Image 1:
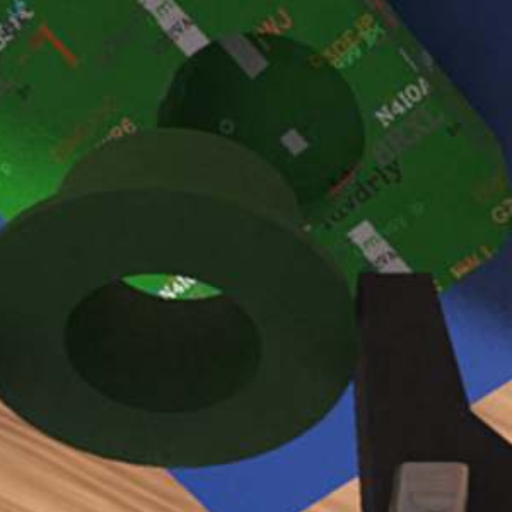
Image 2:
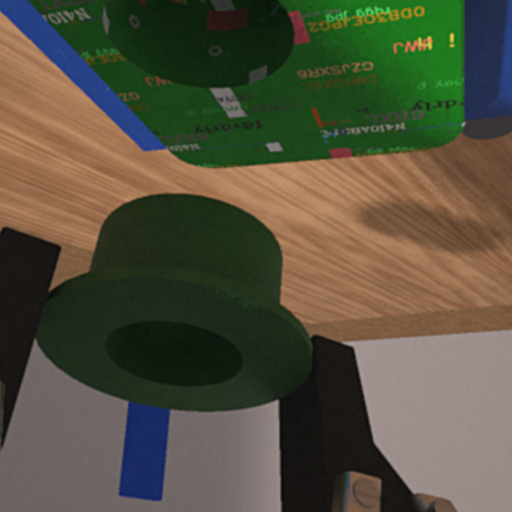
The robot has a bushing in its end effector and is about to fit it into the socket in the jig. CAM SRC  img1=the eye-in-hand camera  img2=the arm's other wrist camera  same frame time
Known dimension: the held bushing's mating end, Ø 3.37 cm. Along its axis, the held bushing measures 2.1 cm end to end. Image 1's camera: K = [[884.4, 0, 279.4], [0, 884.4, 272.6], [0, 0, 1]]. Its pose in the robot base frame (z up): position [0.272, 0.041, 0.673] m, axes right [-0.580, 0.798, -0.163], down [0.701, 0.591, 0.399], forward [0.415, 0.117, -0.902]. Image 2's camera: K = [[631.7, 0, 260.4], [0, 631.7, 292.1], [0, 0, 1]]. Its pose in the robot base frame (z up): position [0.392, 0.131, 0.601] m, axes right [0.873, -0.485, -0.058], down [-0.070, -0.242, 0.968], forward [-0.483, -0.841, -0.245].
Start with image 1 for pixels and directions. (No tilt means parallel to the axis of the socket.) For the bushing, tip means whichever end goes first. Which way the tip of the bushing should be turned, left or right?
It should be turned to the right.
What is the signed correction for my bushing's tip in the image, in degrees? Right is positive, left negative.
9°
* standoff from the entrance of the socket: 46.4 mm
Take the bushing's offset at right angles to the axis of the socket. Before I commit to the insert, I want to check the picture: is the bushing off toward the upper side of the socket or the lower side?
It's off toward the lower side in the picture.
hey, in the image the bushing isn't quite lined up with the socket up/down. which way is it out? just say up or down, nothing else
down
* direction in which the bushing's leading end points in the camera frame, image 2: [0.07, -0.83, 0.55]
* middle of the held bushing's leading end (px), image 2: (191, 255)
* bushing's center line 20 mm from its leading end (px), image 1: (164, 343)
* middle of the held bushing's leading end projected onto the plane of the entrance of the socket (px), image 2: (210, 36)
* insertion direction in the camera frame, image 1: [0.16, -0.40, 0.90]
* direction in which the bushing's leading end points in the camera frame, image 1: [0.00, -0.66, 0.76]
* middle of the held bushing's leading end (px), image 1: (178, 236)
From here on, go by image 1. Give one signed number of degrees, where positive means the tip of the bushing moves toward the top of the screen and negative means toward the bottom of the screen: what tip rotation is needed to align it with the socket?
-17
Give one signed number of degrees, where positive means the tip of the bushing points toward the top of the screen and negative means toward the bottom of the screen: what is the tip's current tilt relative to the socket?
17
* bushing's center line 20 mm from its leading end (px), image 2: (175, 351)
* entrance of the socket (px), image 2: (199, 35)
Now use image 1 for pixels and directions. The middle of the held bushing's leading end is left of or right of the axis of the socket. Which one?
left
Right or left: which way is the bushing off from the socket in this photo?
It's off to the left.
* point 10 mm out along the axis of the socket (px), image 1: (247, 156)
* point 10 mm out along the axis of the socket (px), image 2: (195, 79)
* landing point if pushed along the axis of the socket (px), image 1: (247, 143)
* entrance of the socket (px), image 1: (258, 140)
